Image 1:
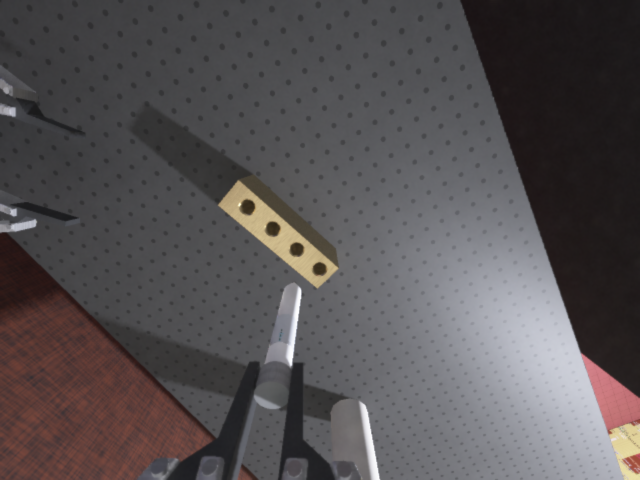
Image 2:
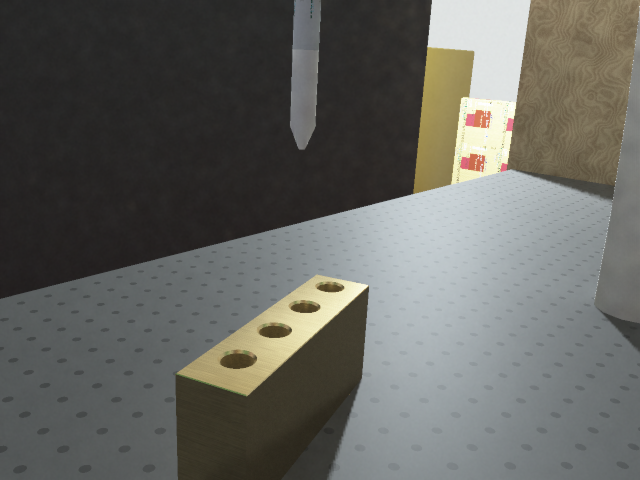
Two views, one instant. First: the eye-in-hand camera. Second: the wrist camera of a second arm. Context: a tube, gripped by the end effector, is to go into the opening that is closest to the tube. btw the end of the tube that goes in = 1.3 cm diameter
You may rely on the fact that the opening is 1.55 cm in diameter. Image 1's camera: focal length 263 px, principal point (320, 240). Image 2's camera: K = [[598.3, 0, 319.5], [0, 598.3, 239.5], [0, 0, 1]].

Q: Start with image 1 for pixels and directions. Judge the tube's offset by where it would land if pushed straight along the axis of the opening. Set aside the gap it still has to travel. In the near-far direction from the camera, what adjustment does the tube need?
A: Move it farther from the camera.

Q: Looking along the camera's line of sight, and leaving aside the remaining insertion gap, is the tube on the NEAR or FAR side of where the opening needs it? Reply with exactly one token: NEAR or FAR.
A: NEAR

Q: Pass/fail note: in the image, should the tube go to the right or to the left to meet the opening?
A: To the left

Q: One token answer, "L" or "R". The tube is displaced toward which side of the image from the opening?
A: R

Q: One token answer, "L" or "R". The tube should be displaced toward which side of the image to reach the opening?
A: L
